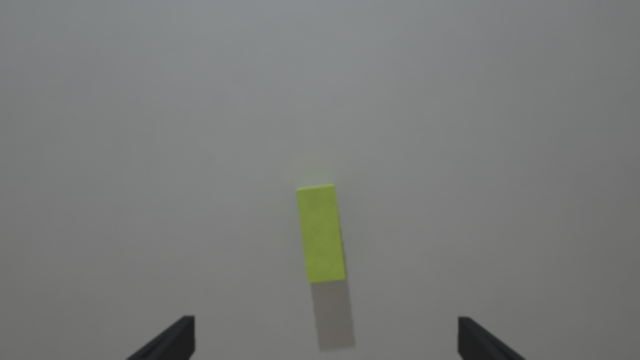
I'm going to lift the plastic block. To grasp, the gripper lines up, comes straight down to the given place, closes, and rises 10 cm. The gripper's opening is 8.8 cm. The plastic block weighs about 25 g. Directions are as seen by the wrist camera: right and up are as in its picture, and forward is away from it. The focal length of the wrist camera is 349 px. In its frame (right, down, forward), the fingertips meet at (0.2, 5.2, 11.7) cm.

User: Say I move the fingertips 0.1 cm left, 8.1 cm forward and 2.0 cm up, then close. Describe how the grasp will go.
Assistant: The fingers miss it, and close on air.

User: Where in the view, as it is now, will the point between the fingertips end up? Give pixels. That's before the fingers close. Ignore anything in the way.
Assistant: (321, 235)

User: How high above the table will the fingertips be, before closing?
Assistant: 2.5 cm

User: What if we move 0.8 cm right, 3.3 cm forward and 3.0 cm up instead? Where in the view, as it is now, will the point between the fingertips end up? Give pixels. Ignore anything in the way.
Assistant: (342, 229)

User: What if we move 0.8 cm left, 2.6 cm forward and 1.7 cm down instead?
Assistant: (305, 347)
